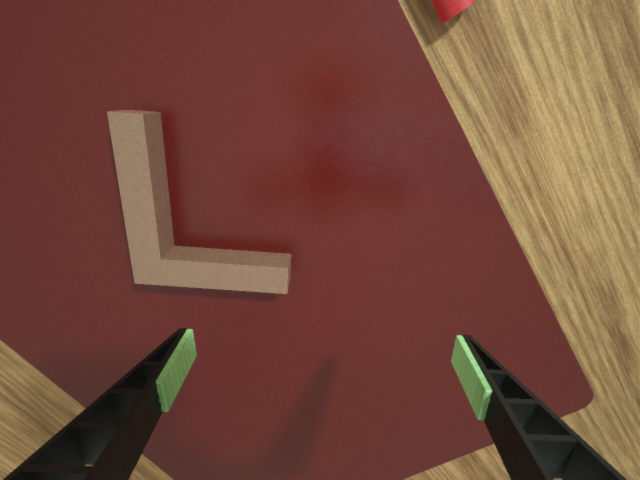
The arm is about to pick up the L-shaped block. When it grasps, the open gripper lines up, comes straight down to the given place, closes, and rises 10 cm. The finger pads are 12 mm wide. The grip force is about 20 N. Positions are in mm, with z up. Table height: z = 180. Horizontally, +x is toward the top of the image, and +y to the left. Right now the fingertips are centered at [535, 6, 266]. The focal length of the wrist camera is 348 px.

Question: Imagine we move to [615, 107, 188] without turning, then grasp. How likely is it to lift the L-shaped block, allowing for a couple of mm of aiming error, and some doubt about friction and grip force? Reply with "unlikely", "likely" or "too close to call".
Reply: too close to call
